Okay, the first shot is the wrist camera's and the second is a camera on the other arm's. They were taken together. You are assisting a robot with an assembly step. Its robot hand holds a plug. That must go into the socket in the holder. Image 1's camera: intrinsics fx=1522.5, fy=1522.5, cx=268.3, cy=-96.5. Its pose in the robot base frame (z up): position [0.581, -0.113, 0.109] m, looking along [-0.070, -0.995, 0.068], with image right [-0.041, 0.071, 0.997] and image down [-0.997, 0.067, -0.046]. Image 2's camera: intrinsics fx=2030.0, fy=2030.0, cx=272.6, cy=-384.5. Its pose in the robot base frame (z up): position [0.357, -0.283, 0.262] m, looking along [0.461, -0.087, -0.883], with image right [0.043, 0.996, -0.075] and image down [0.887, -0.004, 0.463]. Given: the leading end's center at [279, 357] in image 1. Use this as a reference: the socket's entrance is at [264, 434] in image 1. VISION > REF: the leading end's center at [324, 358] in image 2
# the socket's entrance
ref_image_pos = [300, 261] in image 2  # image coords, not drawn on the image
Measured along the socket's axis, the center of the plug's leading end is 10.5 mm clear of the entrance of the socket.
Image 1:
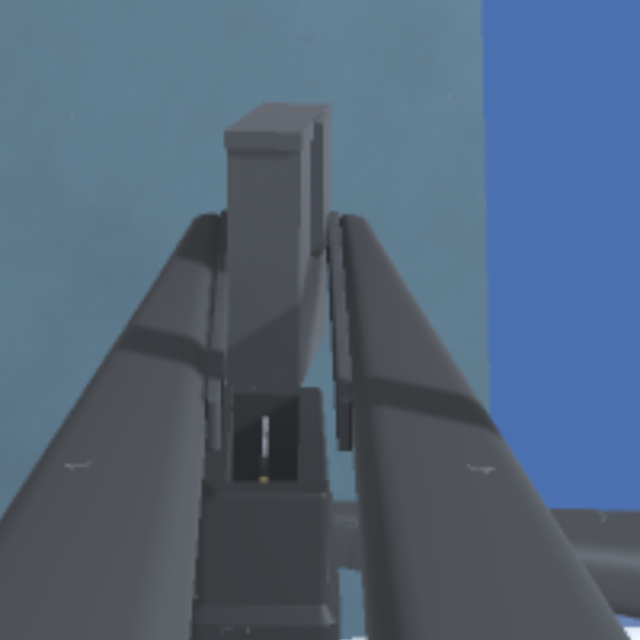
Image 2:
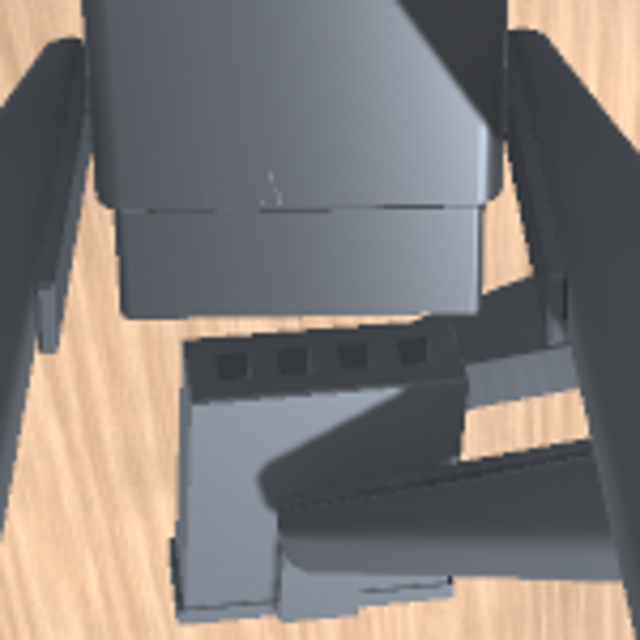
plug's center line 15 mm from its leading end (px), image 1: [280, 235]
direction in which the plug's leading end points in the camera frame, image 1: [-0.01, 1.00, -0.02]
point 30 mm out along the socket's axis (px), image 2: [305, 490]
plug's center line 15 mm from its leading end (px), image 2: [316, 471]
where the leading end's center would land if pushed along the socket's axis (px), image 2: [323, 274]
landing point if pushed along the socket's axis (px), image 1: [278, 442]
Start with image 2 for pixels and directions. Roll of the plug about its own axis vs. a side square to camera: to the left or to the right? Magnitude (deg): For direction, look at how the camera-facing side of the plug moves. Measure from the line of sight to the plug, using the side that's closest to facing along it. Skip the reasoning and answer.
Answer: 13.0° right
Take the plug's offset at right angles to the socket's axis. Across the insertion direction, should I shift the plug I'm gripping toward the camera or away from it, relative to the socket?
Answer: I should shift it away from the camera.
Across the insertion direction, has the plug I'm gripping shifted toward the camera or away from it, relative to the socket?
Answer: It has shifted toward the camera.
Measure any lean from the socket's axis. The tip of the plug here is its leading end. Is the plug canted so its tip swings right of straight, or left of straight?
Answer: Right
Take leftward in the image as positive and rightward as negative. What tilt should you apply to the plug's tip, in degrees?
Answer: 3.7°
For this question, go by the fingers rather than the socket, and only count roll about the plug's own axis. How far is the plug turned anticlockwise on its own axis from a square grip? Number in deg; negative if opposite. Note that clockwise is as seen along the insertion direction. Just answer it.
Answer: -8.5
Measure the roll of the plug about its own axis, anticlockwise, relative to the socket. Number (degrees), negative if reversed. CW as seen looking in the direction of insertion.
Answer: -8.5
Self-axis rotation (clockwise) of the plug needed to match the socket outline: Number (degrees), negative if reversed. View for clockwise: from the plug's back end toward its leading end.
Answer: -8.5
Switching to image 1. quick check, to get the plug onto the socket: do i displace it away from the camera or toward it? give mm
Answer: away from the camera, 2 mm
